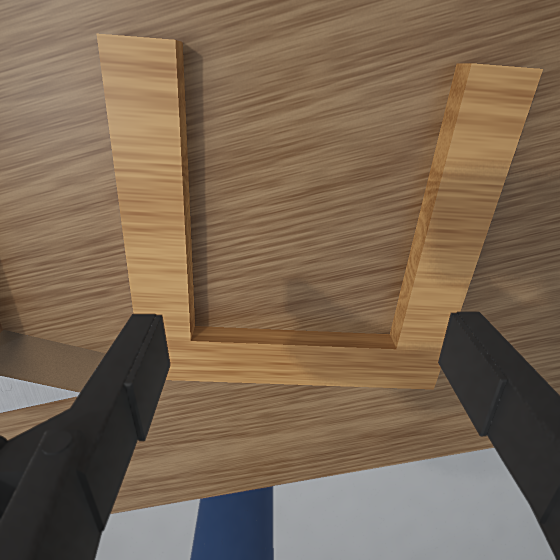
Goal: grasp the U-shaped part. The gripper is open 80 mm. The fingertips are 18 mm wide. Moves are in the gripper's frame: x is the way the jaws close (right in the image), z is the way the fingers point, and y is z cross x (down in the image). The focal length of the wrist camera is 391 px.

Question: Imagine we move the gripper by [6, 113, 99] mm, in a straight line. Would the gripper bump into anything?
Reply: Yes

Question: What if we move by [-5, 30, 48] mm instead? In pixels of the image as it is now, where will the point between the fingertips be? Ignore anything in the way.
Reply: [282, 327]

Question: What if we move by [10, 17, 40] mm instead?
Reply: [322, 311]

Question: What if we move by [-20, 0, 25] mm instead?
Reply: [241, 294]

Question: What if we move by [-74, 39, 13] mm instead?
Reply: [95, 405]
